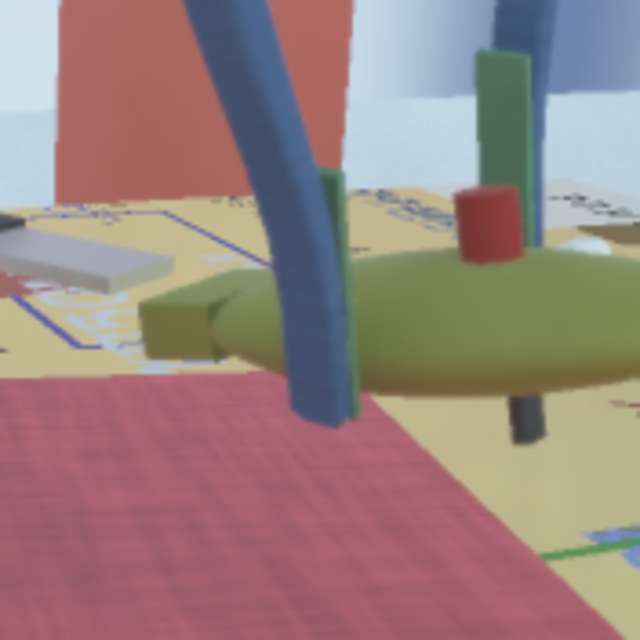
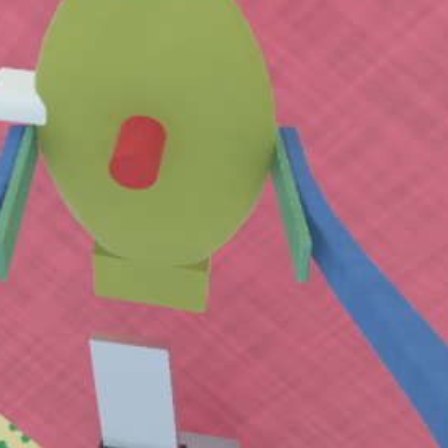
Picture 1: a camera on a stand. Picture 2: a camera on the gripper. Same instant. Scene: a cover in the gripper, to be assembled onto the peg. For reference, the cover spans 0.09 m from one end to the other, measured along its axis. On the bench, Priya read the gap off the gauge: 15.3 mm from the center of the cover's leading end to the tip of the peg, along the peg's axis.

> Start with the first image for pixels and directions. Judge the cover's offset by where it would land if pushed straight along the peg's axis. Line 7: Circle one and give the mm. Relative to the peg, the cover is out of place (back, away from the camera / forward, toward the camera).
Forward, toward the camera, 5.6 mm
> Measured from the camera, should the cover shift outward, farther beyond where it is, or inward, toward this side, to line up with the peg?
Outward
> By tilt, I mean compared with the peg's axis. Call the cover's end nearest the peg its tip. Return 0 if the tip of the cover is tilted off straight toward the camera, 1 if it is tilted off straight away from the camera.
1
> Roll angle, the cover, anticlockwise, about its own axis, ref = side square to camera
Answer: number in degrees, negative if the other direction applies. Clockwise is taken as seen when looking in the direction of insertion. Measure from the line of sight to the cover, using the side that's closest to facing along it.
15
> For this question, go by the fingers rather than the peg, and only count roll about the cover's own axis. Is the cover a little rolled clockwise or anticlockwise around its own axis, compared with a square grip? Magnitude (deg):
10 degrees clockwise
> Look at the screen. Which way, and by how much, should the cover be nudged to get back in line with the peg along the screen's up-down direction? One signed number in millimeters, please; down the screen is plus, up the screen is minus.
-4.4 mm
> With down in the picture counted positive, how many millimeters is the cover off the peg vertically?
4.4 mm
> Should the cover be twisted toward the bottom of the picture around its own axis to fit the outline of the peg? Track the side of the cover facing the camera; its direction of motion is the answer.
No
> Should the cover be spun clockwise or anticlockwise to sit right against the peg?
clockwise
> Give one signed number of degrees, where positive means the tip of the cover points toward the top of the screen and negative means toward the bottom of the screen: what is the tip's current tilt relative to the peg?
-9
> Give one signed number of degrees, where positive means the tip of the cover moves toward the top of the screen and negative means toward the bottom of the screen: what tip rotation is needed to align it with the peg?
9
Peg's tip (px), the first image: (142, 275)
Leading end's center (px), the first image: (191, 312)
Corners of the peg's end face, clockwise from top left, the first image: (109, 277), (174, 257), (173, 274), (109, 295)
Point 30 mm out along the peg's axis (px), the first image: (285, 306)
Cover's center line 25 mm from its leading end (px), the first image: (307, 315)
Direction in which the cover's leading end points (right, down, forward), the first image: [-0.70, -0.01, 0.71]
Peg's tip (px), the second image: (129, 339)
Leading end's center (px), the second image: (152, 287)
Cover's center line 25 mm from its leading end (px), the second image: (152, 218)
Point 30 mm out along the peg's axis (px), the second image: (118, 241)
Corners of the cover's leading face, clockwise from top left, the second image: (103, 261), (209, 278), (205, 314), (94, 295)
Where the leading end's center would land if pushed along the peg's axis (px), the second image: (157, 335)
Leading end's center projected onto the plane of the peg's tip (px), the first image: (120, 296)
